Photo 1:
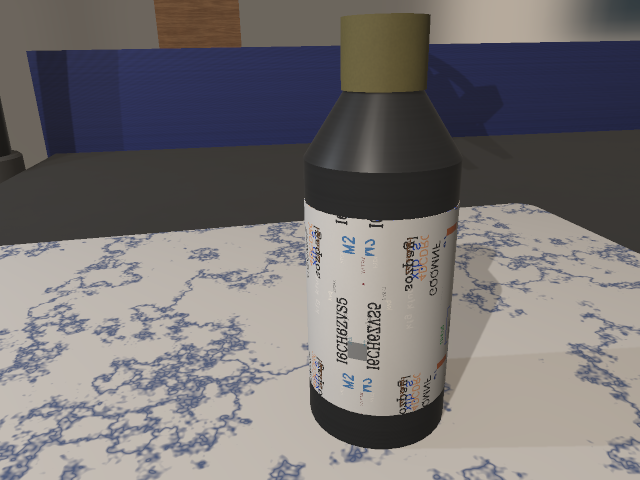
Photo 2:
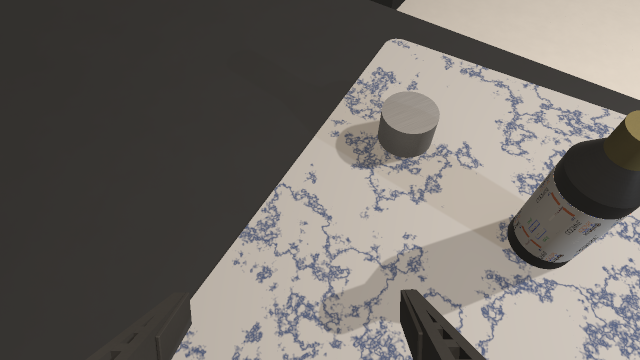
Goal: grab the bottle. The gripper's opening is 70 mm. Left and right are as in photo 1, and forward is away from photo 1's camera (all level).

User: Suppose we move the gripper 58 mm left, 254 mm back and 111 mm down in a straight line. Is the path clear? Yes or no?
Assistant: No
